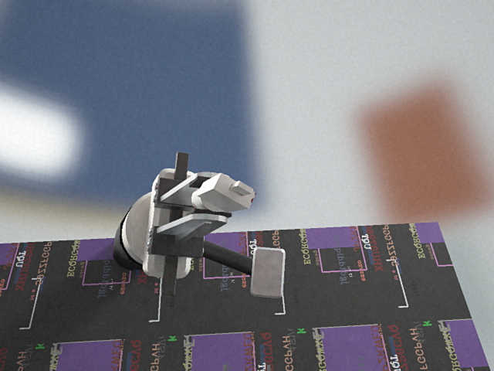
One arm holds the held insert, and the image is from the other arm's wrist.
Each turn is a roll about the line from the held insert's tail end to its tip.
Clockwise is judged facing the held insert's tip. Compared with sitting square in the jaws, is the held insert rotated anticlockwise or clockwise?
clockwise
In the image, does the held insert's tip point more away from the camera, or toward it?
toward
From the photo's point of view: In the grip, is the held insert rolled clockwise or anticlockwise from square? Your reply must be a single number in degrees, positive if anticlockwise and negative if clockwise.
-21
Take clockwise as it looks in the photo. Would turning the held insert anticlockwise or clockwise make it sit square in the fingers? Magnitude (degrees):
21 degrees anticlockwise
